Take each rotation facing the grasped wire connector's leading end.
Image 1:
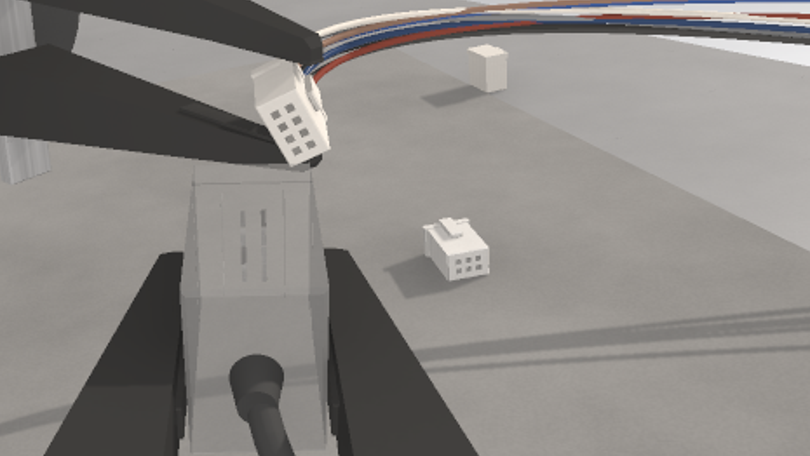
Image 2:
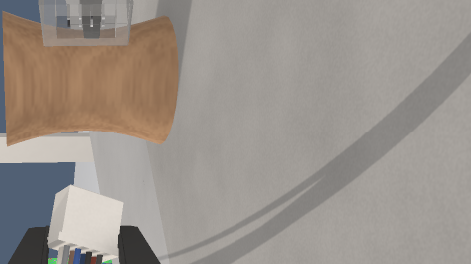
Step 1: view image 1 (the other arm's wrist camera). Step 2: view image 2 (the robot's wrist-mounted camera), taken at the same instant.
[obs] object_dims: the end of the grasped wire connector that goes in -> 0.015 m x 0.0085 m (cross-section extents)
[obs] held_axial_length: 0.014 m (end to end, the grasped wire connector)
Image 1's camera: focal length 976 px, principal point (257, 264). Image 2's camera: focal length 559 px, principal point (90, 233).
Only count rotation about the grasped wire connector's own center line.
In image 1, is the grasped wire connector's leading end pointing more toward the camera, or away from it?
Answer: toward
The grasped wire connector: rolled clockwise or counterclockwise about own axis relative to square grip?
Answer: counterclockwise
